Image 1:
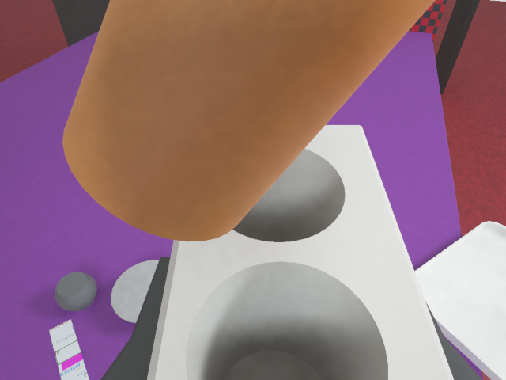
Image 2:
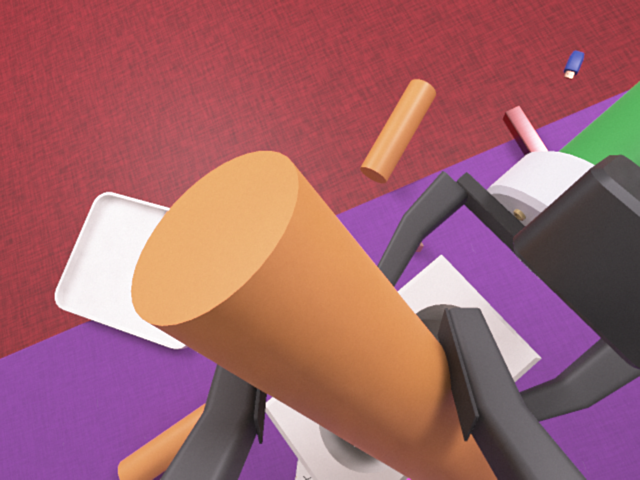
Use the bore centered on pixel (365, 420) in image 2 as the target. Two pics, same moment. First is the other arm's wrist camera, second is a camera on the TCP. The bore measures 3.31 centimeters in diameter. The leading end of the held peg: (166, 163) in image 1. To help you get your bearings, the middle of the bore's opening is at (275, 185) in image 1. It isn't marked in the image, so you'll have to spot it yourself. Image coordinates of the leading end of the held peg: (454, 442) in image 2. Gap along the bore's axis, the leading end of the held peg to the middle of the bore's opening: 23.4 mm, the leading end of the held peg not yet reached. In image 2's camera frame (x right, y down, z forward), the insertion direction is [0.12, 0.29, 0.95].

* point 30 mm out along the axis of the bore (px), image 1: (283, 68)
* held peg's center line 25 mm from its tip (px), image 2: (422, 414)
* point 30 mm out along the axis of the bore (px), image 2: (363, 431)
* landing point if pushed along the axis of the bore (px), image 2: (443, 432)
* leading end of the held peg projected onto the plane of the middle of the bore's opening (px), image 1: (186, 248)

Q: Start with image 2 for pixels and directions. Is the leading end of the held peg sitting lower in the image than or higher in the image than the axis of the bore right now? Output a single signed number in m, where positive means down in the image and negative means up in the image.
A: 0.0034

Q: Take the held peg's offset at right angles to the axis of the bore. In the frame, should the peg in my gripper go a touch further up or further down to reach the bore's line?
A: up

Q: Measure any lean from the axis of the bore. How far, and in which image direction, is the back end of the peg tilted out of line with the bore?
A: 25° to the left

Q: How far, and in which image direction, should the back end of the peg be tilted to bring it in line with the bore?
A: 25° to the right

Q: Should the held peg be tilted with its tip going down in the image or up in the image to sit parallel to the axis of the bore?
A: up

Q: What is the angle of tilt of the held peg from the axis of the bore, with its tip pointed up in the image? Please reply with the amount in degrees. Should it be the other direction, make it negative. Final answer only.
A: -21

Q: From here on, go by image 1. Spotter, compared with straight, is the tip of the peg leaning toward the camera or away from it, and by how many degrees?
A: Toward the camera, 4°

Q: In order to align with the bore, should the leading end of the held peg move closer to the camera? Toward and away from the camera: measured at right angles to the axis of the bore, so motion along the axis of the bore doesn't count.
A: no

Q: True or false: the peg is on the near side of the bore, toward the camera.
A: True

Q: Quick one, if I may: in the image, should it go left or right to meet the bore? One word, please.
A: right

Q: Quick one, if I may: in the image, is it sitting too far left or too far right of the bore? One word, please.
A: left
